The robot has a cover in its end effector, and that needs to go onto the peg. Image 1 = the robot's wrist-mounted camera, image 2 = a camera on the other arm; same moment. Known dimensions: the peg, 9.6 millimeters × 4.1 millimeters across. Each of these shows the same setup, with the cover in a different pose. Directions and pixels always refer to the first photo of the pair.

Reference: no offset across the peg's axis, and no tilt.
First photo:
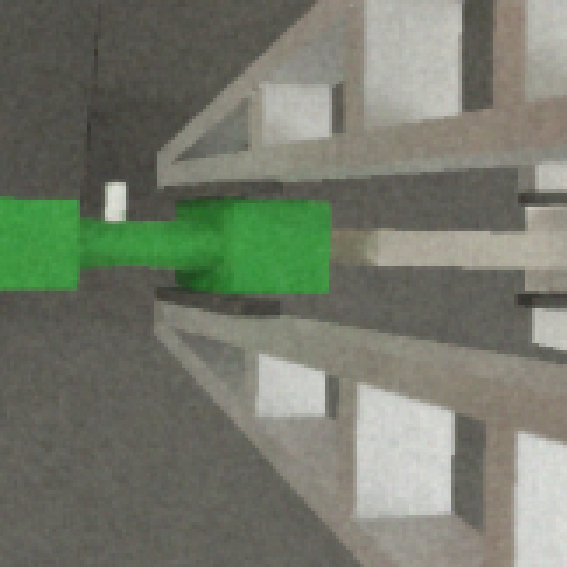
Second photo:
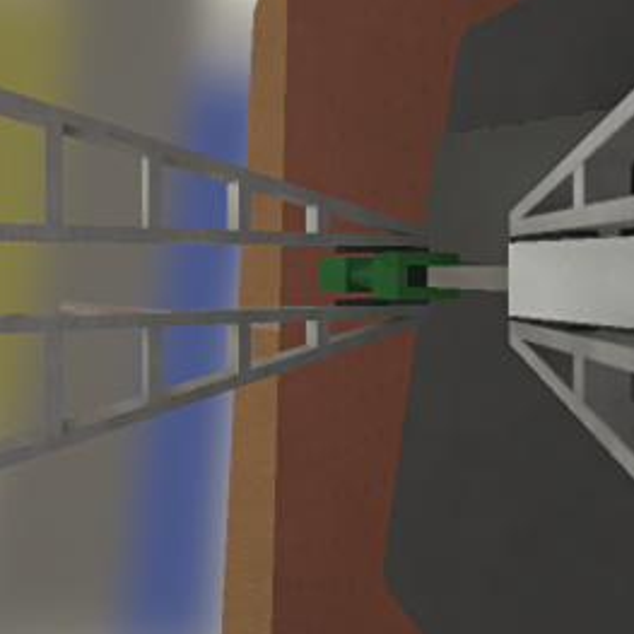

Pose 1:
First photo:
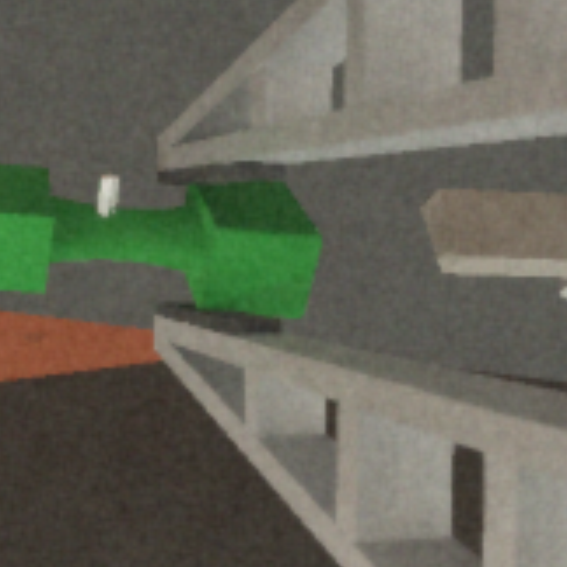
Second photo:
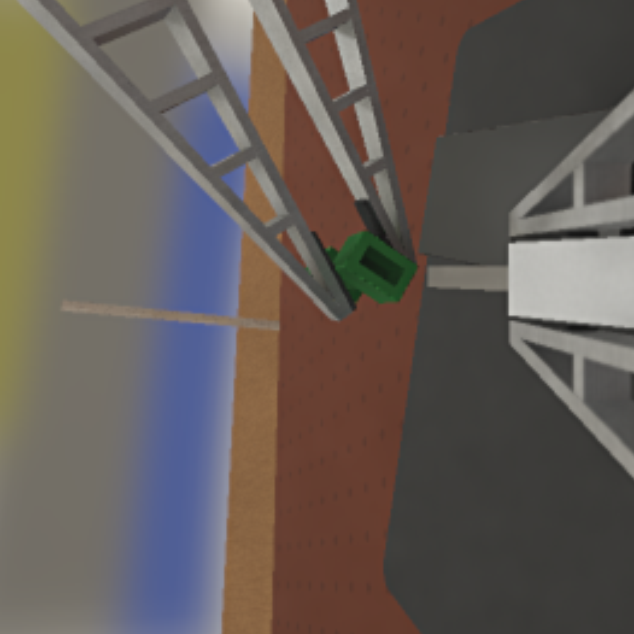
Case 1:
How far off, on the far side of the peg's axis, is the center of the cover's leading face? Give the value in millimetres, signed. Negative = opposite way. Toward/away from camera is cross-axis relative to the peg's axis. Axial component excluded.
-4.2
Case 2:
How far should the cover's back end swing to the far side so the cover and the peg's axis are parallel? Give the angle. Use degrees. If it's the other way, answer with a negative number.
-7
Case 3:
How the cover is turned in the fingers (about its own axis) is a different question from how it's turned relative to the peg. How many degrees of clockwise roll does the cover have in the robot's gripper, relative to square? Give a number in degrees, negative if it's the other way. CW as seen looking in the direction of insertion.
+25

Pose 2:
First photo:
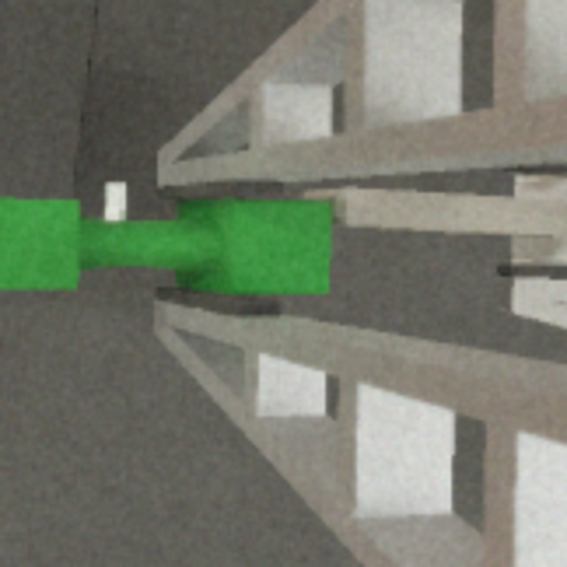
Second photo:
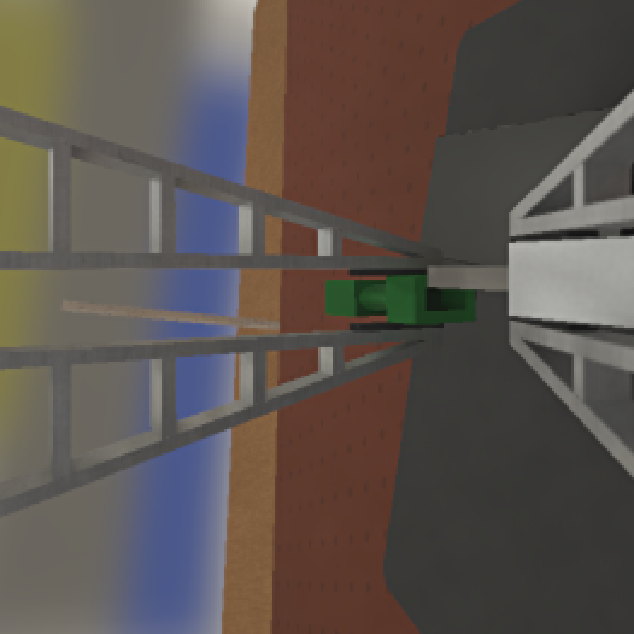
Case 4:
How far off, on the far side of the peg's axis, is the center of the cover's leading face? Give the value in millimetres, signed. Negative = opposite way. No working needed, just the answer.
+1.2
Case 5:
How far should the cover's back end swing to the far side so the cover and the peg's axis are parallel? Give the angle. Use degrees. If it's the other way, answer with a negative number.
+3
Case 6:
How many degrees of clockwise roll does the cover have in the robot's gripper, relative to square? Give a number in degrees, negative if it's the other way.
0
